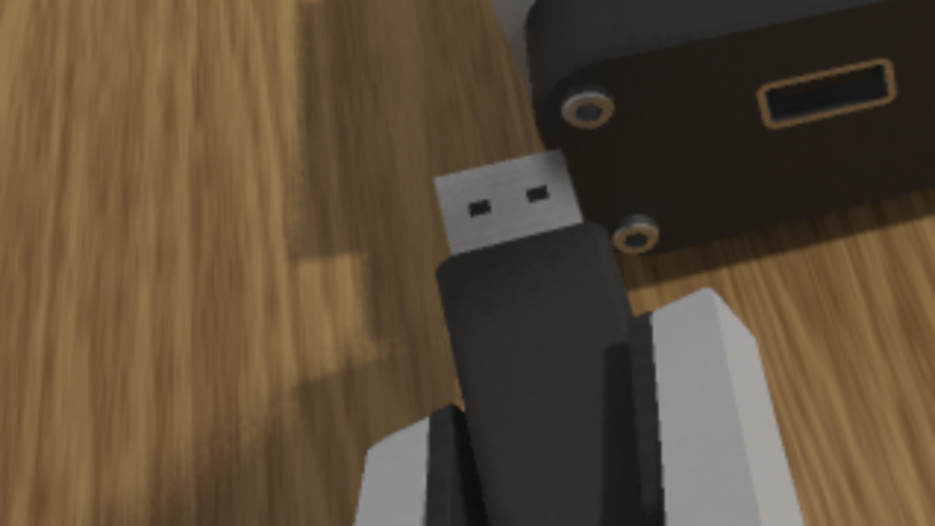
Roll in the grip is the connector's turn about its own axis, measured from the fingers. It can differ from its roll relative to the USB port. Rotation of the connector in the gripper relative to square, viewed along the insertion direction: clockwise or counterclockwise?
Clockwise
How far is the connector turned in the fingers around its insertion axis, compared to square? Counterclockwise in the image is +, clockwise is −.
-24°
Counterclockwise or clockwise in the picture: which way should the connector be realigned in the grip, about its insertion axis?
counterclockwise
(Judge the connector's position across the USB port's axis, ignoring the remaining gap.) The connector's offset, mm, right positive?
-32.8 mm
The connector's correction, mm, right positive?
32.8 mm
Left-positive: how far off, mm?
32.8 mm
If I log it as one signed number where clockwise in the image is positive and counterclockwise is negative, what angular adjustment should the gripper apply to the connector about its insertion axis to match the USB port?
-6°
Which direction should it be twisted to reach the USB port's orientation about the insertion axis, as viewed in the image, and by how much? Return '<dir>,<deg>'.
counterclockwise,6
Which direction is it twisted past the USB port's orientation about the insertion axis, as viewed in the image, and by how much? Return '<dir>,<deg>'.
clockwise,6
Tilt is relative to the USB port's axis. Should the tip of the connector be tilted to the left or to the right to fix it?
The tip should be tilted to the right.
